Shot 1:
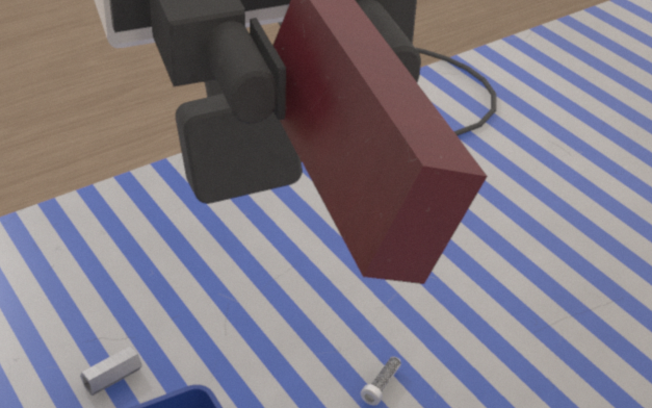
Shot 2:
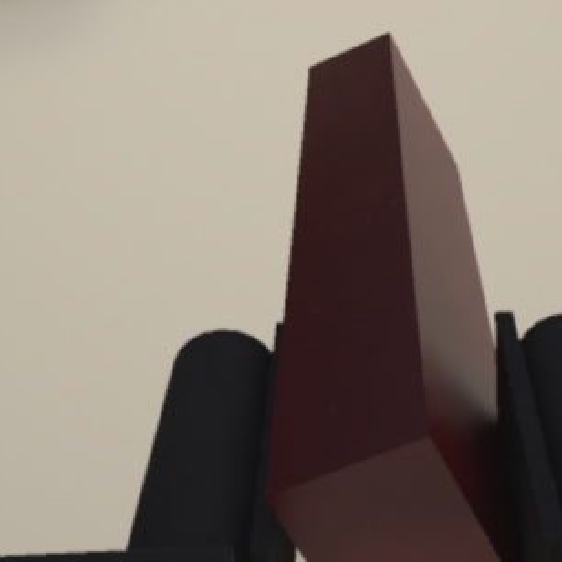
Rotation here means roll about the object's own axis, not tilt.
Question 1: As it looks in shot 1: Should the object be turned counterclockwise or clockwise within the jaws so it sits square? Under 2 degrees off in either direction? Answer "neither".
counterclockwise
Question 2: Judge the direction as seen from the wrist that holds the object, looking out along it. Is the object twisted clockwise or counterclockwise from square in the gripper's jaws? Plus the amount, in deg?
counterclockwise, 22 degrees
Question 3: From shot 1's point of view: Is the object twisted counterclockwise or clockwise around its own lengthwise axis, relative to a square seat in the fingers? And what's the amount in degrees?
clockwise, 22 degrees
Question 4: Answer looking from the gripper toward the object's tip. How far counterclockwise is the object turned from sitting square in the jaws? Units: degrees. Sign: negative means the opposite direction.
22
